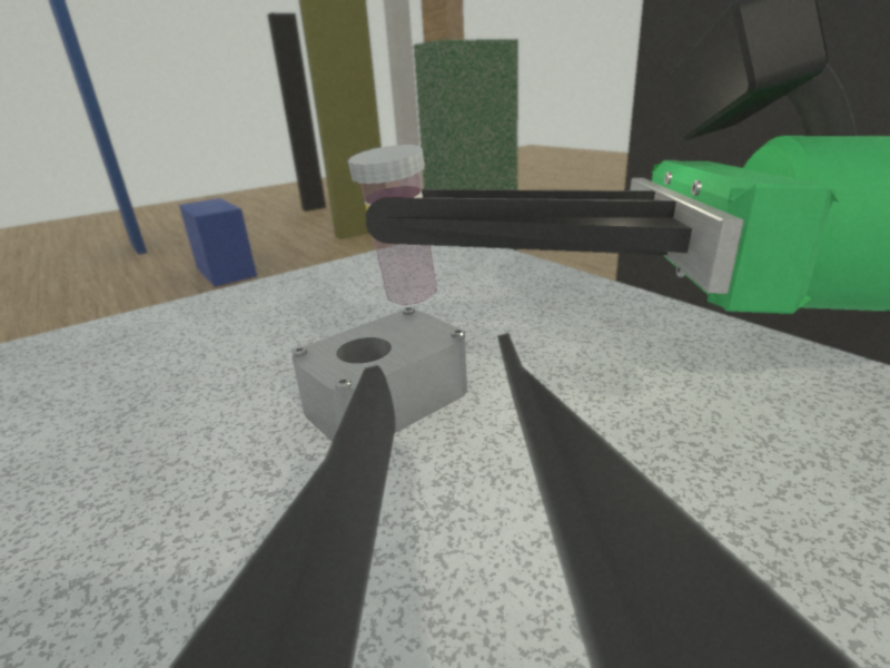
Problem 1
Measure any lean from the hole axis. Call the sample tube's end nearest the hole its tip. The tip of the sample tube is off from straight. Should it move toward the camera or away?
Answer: toward
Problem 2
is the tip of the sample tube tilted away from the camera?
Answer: yes
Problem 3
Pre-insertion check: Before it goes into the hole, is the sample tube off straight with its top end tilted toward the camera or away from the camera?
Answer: Its top end is tilted 5° toward the camera.
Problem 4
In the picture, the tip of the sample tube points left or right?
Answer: right
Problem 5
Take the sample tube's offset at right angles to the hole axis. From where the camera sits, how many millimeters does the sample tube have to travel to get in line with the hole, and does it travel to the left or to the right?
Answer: 24 mm, to the left
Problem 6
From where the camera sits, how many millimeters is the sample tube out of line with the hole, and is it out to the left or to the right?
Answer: 24 mm, to the right
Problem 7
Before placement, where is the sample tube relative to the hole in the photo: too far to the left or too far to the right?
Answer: It's too far to the right.
